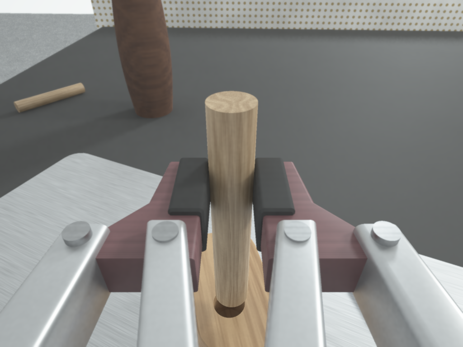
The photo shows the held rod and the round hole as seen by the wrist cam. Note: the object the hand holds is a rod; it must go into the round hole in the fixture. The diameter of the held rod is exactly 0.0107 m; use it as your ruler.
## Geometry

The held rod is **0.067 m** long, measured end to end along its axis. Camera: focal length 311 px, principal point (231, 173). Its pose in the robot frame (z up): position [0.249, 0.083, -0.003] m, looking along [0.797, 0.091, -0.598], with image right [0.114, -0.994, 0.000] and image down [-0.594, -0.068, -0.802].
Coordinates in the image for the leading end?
(231, 292)
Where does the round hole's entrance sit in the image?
(229, 302)
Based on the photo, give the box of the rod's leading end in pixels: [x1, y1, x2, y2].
[215, 278, 247, 307]
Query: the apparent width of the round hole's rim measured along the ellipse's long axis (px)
31 px
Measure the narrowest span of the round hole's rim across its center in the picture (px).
29 px
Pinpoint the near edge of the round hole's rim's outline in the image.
(229, 317)
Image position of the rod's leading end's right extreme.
(247, 291)
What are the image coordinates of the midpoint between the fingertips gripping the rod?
(231, 178)
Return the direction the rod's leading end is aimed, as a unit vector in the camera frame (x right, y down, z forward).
[0.00, 0.80, 0.60]
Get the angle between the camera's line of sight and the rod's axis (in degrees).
32 deg
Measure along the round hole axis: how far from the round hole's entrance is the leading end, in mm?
7.4 mm
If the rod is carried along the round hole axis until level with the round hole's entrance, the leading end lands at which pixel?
(231, 304)
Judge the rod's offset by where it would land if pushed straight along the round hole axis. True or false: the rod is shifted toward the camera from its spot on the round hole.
True
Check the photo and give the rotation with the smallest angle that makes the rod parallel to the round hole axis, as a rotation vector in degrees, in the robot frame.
[0, 0, 0]
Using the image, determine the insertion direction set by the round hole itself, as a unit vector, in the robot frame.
[0.00, 0.00, -1.00]
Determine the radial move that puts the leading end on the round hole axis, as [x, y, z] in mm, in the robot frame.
[0.5, 0.9, 0.0]
